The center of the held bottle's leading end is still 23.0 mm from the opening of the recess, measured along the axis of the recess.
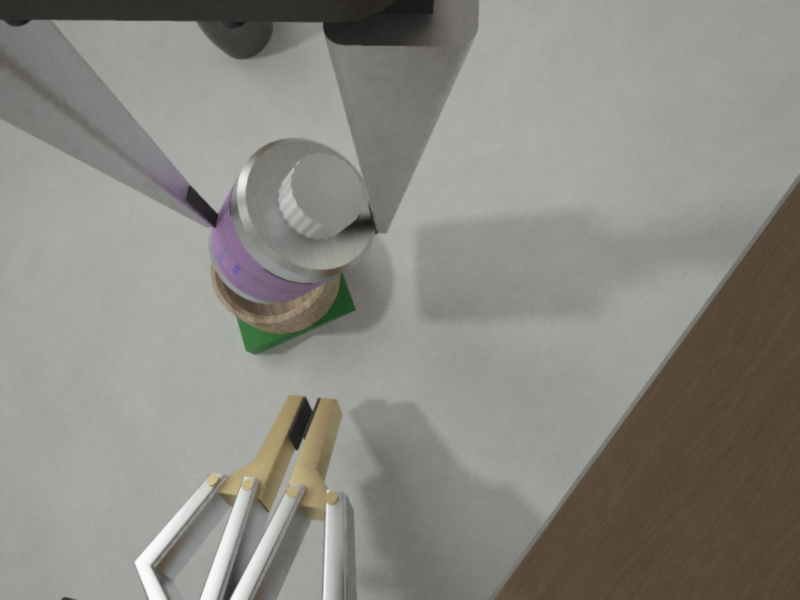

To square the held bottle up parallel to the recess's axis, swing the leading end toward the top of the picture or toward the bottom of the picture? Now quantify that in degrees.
Down, 3°

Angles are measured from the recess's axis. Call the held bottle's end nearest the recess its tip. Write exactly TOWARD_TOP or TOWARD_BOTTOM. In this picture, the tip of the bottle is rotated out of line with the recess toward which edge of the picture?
TOWARD_TOP

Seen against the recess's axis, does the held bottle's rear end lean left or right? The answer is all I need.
Right

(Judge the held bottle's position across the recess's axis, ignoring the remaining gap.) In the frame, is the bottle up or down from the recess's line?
It's down from the line in the frame.

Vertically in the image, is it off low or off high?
Low
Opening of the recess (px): (270, 263)
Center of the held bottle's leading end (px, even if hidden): (268, 249)
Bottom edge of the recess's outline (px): (267, 314)
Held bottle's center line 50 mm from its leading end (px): (310, 208)
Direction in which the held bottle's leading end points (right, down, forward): [-0.51, 0.18, 0.84]
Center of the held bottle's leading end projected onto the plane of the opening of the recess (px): (283, 267)
